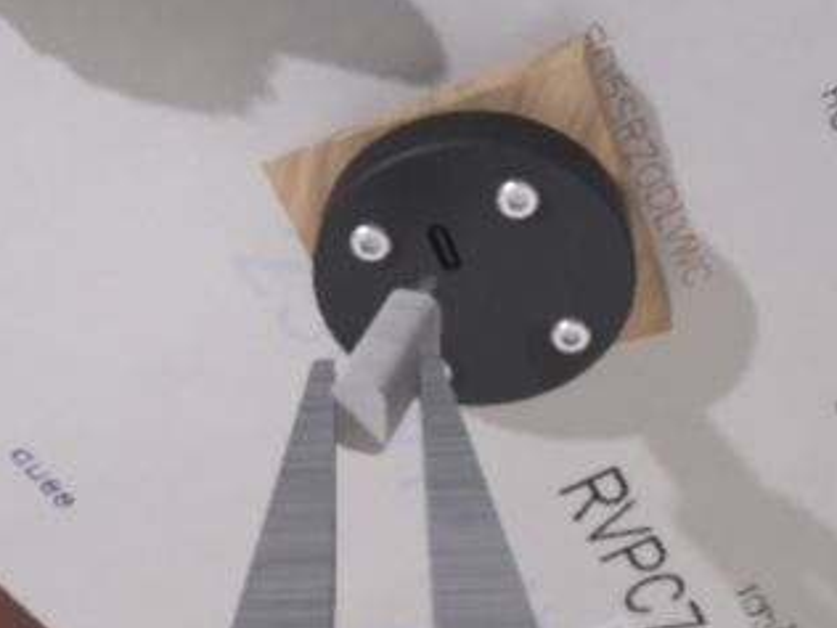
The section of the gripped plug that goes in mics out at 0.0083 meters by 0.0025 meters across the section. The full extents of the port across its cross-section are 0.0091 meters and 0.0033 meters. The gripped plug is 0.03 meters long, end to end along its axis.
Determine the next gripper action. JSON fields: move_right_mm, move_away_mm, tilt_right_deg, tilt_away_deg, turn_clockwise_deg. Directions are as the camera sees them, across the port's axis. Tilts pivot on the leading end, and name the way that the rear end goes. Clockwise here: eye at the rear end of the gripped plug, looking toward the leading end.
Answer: {"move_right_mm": 1.4, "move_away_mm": 0.2, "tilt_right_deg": 16, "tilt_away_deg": 2, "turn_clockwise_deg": -21}
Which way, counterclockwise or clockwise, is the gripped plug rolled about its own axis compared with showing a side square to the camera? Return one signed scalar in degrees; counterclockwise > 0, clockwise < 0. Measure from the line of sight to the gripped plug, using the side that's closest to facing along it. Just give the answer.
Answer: 25
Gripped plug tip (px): (431, 298)
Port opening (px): (444, 248)
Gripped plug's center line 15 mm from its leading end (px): (397, 355)
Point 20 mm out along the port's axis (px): (438, 326)
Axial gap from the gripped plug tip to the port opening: 13.7 mm
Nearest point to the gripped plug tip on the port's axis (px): (440, 300)
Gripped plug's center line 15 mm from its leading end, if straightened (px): (426, 363)
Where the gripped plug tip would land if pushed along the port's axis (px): (435, 247)
